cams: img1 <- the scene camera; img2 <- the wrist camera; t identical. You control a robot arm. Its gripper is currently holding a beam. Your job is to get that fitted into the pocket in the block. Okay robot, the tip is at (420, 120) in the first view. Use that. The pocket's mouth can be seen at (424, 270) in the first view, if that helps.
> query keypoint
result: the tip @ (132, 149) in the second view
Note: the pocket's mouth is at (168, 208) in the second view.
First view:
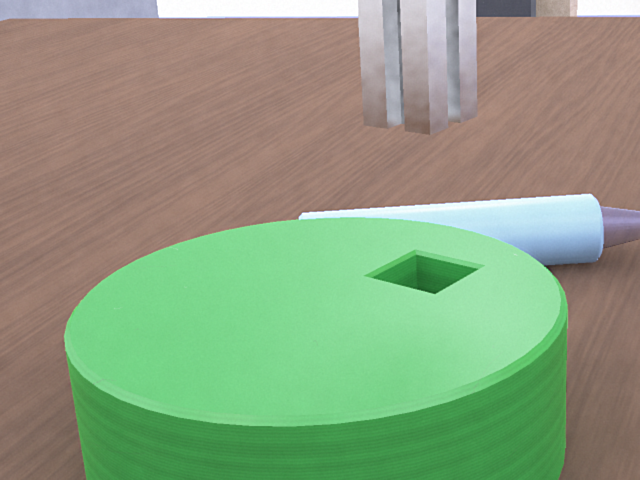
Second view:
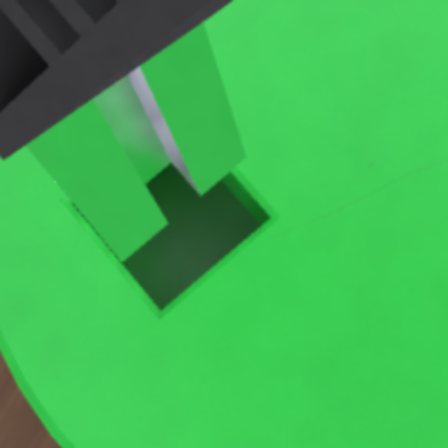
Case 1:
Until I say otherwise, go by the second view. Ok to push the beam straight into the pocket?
Yes. It's lined up and straight, so push it straight in.

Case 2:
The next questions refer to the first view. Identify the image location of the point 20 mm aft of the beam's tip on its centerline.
(417, 11)

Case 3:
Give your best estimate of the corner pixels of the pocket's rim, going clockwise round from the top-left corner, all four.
(368, 275), (416, 251), (480, 265), (434, 292)

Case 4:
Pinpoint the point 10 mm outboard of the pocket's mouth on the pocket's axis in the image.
(422, 222)

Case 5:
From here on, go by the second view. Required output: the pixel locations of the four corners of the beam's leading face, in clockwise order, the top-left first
(21, 141), (143, 39), (246, 157), (122, 262)

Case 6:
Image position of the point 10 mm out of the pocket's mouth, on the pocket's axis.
(158, 190)

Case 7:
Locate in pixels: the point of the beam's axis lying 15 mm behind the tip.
(110, 111)

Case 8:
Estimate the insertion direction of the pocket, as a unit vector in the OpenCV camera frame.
[0.19, 0.31, 0.93]

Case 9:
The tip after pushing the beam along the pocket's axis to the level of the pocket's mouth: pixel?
(166, 208)

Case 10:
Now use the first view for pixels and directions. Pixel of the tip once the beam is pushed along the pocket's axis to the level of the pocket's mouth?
(425, 270)
